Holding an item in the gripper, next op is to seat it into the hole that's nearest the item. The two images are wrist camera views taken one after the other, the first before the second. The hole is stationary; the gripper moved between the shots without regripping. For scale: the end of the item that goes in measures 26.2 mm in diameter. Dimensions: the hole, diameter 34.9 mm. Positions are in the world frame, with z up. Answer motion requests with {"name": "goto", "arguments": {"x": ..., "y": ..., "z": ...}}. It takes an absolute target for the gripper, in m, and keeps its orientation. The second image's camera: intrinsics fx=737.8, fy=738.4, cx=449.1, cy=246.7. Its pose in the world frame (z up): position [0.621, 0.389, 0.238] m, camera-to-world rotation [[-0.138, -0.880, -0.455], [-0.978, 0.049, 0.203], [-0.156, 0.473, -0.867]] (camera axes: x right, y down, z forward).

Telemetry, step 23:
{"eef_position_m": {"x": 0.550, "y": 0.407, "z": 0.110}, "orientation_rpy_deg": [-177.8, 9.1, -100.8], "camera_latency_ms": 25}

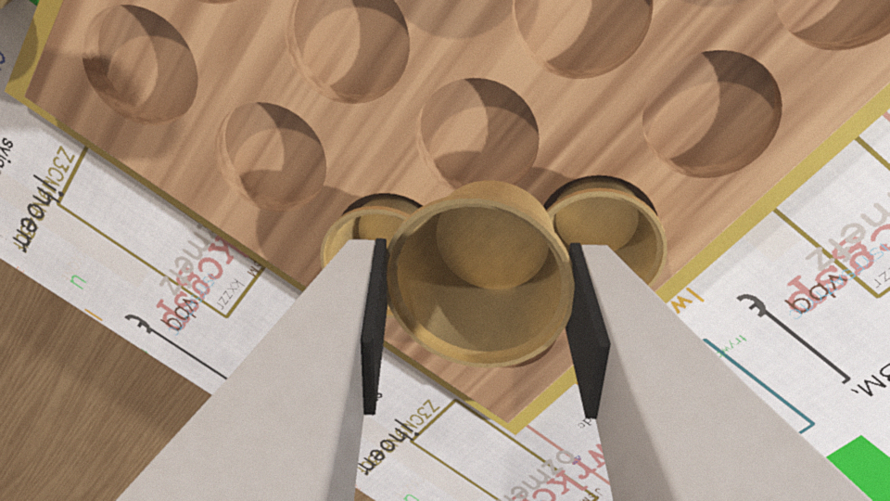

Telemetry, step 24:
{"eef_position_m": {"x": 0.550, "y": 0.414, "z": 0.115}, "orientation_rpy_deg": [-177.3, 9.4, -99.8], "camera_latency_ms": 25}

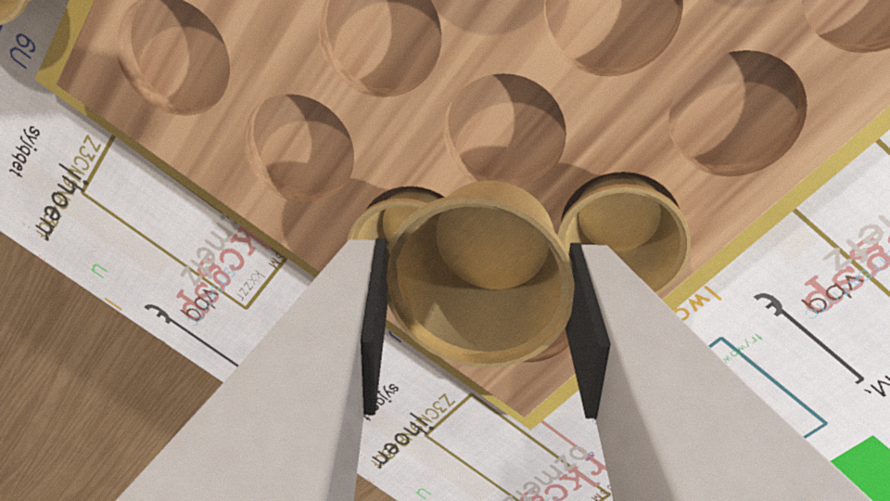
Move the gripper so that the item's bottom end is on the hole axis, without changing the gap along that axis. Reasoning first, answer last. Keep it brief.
Now at {"x": 0.550, "y": 0.414, "z": 0.115}
Move by {"x": 0.002, "y": 0.003, "z": 0.000}
x: 0.550 + 0.002 = 0.552
y: 0.414 + 0.003 = 0.417
z: 0.115 + 0.000 = 0.115
Answer: {"name": "goto", "arguments": {"x": 0.552, "y": 0.417, "z": 0.115}}

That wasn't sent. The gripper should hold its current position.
{"name": "goto", "arguments": {"x": 0.550, "y": 0.414, "z": 0.115}}

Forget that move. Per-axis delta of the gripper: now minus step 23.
{"x": 0.000, "y": 0.007, "z": 0.005}

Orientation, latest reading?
[-177.3, 9.4, -99.8]
